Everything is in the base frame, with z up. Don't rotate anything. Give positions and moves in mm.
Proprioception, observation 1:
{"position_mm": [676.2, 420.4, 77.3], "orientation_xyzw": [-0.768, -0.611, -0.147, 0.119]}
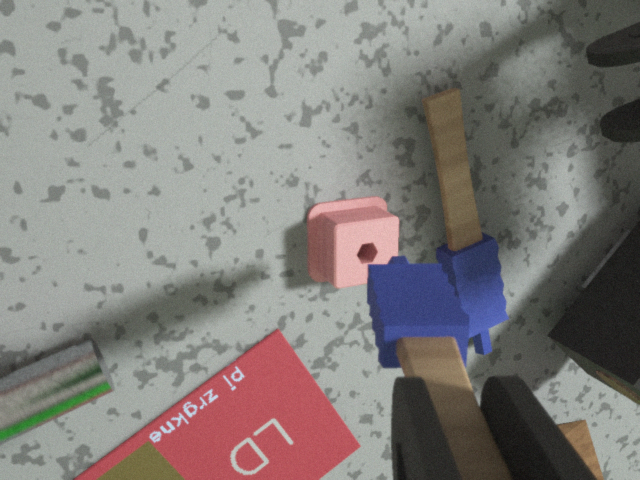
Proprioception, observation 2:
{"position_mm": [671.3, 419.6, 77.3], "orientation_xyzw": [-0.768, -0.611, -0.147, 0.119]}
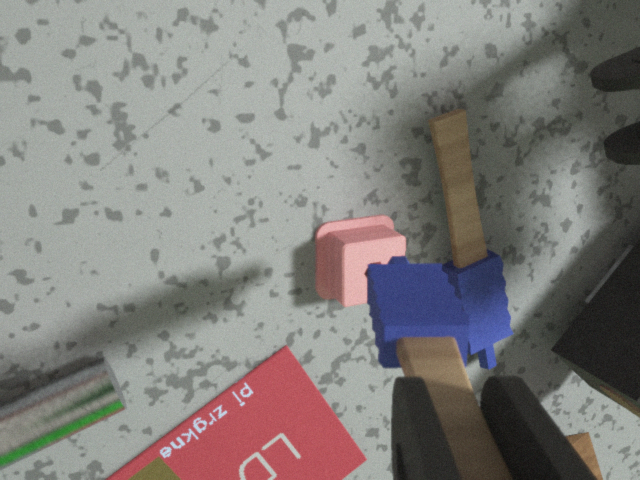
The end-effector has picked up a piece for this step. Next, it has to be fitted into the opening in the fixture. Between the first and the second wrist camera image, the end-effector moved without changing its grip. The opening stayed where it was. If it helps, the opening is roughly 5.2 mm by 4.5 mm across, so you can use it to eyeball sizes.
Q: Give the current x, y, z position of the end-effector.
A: [671.3, 419.6, 77.3]
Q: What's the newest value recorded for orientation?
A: [-0.768, -0.611, -0.147, 0.119]
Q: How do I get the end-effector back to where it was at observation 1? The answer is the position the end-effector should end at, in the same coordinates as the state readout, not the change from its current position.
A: [676.2, 420.4, 77.3]
